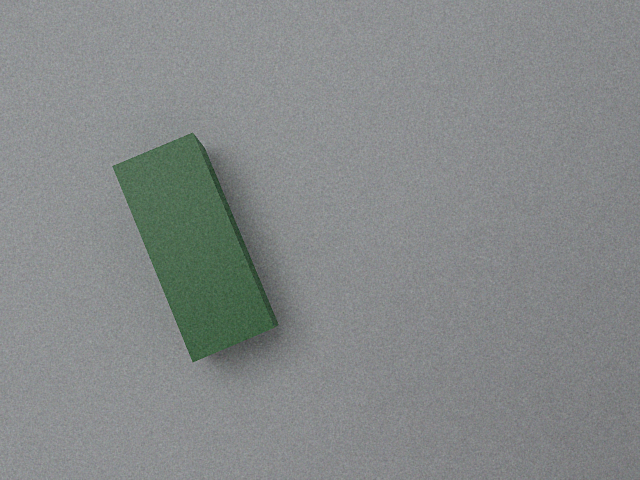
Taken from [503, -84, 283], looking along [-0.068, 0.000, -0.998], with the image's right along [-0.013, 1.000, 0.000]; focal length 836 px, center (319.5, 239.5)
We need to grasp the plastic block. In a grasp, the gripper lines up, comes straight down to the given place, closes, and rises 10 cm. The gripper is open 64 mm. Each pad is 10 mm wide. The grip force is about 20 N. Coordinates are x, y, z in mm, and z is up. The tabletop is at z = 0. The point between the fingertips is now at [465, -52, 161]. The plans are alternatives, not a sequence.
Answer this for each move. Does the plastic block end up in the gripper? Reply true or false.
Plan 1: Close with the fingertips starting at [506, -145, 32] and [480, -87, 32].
false
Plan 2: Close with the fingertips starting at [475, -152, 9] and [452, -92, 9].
true
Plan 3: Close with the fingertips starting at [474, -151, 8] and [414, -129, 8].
false
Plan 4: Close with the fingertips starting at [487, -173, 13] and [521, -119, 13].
false
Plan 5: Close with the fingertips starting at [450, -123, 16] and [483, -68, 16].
false
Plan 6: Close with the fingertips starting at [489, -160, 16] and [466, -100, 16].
true
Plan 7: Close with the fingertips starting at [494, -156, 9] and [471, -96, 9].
true
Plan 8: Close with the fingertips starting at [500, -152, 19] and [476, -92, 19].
true
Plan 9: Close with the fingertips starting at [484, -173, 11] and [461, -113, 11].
true
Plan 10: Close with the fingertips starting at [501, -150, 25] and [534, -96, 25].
false
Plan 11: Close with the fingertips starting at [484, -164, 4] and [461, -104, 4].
true
